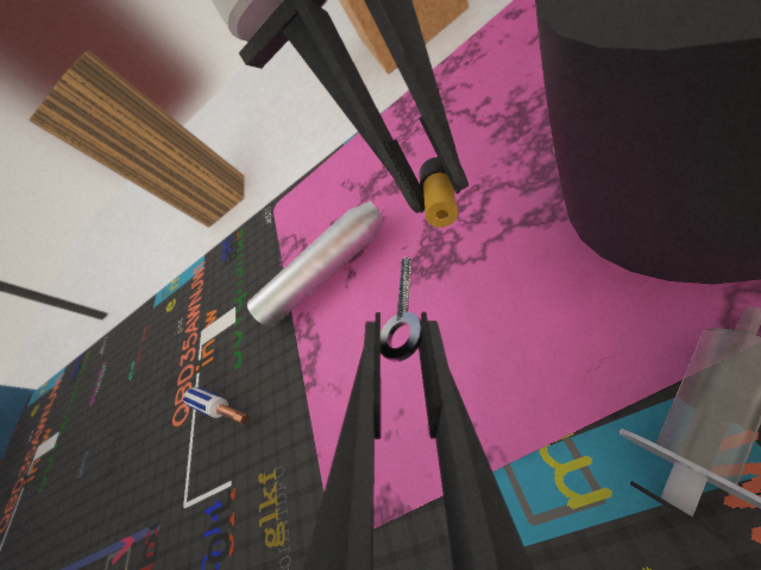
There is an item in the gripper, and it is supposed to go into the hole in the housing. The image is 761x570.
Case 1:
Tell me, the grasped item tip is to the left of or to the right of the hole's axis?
Left
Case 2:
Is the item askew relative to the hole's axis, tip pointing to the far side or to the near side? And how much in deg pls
Near side, 0.8°
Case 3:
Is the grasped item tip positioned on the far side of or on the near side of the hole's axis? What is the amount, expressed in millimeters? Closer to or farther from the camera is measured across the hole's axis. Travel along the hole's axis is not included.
Far side, 5.6 mm
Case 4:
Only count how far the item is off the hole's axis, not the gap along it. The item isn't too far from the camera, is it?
Yes, it is.
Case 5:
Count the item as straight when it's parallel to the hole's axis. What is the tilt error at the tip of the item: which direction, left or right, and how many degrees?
Right, 4.2°
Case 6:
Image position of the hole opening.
(441, 215)
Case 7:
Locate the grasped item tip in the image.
(406, 259)
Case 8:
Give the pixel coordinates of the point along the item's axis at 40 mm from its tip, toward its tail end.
(399, 351)
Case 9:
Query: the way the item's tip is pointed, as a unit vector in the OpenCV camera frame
[0.10, -0.78, 0.62]
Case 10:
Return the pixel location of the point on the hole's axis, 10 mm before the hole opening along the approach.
(444, 231)
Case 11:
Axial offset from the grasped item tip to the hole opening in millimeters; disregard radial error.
18.6 mm
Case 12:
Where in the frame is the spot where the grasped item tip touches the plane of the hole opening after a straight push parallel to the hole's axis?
(405, 229)
